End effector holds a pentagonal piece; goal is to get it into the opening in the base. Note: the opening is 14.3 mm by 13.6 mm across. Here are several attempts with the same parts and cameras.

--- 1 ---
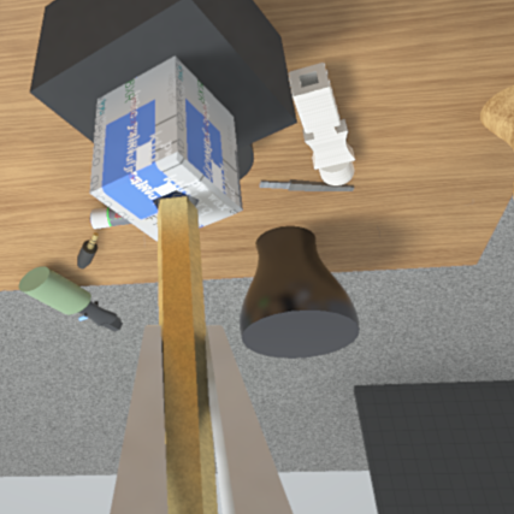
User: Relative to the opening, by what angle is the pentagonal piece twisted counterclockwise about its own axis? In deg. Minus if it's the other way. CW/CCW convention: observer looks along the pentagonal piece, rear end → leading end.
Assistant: -26
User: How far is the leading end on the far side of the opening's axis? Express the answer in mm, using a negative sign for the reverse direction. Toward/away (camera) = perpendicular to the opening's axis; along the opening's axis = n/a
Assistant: 0.0
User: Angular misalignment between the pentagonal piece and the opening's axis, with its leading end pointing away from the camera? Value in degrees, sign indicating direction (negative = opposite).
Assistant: 1
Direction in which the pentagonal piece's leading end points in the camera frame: [0.01, -0.76, 0.65]

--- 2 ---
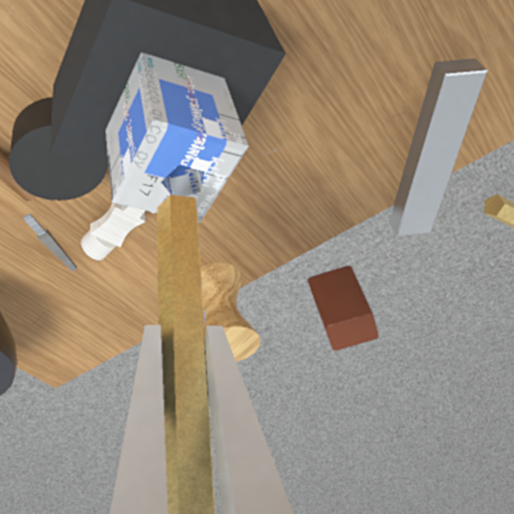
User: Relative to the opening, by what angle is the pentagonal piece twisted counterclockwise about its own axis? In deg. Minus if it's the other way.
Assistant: 13
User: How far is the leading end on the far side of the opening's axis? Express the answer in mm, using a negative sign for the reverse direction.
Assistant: -3.0
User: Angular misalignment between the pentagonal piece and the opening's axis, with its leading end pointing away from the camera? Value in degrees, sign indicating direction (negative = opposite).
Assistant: -11
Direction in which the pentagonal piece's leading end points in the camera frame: [0.01, -0.78, 0.63]

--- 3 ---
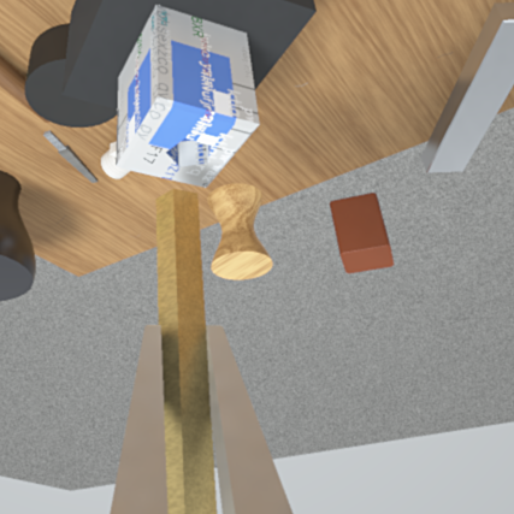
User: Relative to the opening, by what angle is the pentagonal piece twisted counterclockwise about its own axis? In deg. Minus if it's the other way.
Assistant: 1
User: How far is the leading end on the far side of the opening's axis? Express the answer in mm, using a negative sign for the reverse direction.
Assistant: 1.6
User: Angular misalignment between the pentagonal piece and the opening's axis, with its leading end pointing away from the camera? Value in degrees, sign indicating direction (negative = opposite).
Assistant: -4
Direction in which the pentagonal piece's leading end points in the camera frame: [0.00, -0.83, 0.55]

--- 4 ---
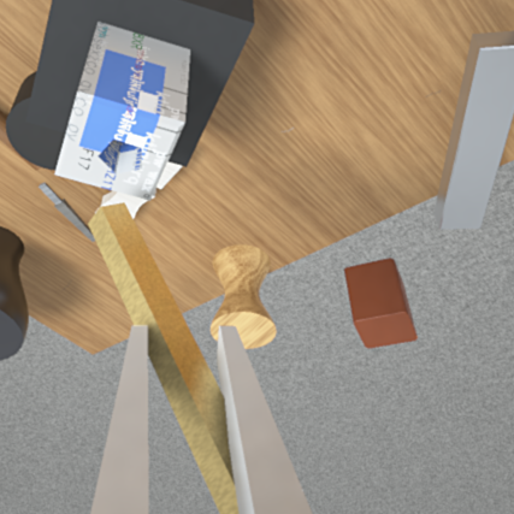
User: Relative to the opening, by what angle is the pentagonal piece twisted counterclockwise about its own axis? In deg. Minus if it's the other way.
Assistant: 1
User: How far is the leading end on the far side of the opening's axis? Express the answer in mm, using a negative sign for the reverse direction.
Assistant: 8.8
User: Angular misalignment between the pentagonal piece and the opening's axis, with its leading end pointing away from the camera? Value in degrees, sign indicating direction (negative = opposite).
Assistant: -5
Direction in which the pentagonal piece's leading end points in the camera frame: [-0.40, -0.71, 0.57]

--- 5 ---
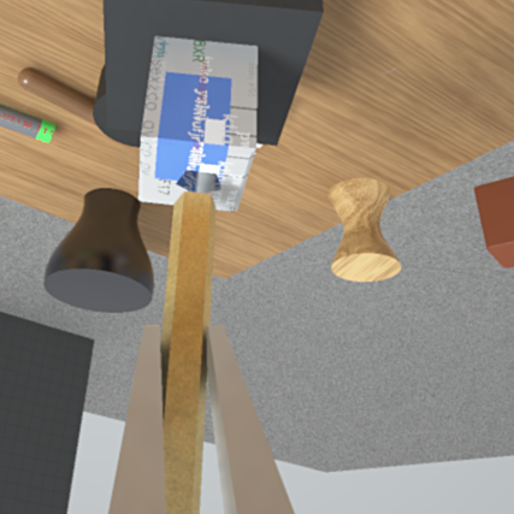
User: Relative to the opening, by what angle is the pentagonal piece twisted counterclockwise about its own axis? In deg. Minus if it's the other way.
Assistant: 0
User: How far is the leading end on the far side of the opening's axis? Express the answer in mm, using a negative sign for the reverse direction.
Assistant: -0.3
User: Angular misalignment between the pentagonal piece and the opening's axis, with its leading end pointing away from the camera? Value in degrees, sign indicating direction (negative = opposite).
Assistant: 0
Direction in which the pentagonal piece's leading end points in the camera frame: [0.11, -0.82, 0.57]

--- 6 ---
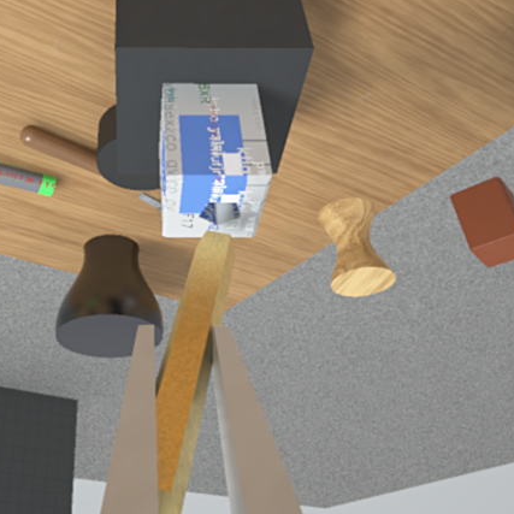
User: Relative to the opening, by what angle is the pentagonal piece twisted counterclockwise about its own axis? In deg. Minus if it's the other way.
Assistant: 1
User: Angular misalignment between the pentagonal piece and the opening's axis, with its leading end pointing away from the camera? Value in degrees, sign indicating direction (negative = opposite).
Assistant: 25
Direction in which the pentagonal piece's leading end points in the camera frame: [0.25, -0.45, 0.85]

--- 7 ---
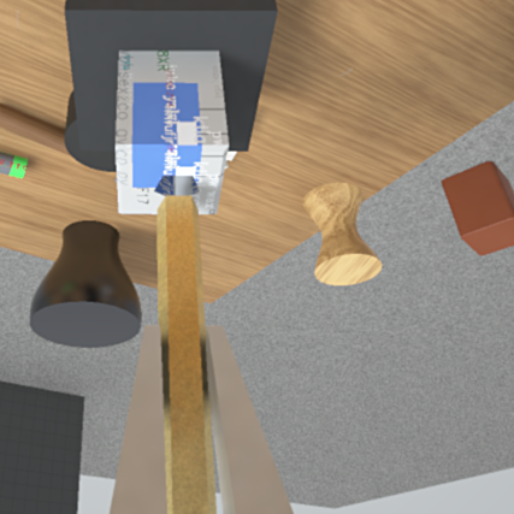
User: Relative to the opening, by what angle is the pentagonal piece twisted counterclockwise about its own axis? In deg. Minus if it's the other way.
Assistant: 0
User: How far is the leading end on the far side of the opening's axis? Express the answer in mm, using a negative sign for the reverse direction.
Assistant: 0.0
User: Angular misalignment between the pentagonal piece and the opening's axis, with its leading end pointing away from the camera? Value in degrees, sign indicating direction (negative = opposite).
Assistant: 0
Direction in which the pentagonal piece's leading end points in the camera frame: [0.01, -0.78, 0.63]
